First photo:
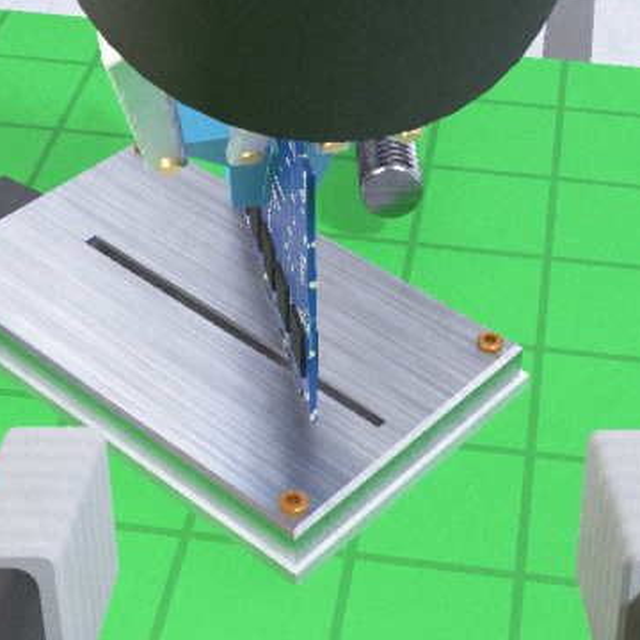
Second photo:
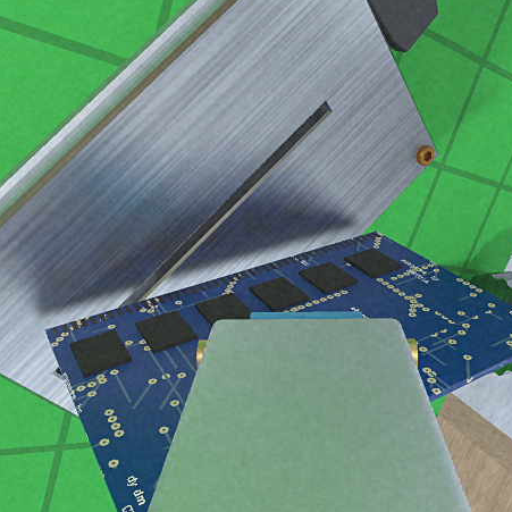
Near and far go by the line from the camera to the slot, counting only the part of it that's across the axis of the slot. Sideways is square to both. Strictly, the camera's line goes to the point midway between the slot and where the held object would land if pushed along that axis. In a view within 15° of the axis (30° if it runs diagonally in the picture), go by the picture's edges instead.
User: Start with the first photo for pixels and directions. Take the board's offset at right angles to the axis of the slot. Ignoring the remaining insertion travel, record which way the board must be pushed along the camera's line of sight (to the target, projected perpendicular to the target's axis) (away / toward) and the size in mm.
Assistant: Toward, 8.6 mm
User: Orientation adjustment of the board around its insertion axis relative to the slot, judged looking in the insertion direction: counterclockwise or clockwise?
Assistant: counterclockwise
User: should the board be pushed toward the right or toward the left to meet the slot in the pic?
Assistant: toward the left
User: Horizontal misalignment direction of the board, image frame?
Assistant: right
